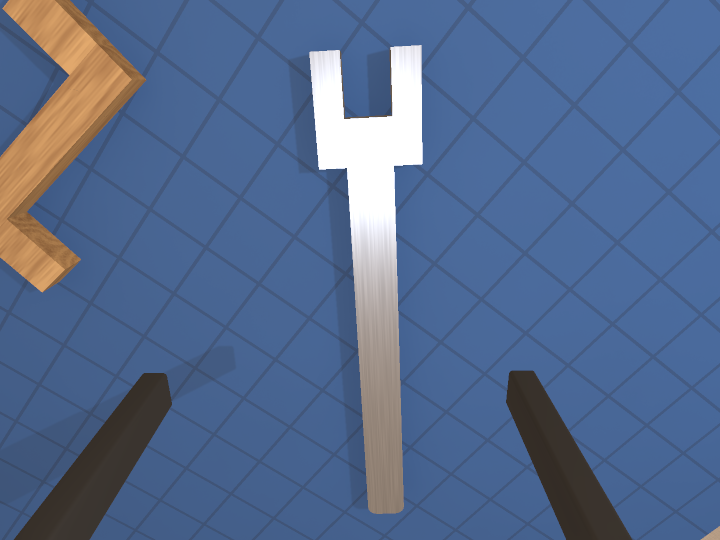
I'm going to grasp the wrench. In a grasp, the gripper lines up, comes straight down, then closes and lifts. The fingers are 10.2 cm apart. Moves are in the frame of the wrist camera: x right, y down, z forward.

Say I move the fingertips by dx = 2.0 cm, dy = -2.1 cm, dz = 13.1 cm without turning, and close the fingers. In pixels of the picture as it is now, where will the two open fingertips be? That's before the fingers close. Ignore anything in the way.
(293, 296) and (472, 294)

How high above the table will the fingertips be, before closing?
0.6 cm

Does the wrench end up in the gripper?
Yes

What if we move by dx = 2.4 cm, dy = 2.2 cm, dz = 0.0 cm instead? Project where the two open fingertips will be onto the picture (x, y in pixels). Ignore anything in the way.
(250, 461) and (588, 459)

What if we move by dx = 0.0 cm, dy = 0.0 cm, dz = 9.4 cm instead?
(243, 343) and (449, 341)

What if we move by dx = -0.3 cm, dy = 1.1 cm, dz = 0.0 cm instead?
(159, 424) and (496, 423)

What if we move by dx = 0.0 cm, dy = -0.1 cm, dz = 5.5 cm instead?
(221, 354) and (467, 352)

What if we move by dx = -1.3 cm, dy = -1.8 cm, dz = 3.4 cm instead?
(169, 320) and (443, 317)

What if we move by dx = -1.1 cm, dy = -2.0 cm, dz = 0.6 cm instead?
(142, 322) and (465, 319)

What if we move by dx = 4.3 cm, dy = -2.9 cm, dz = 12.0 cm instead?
(332, 283) and (519, 281)
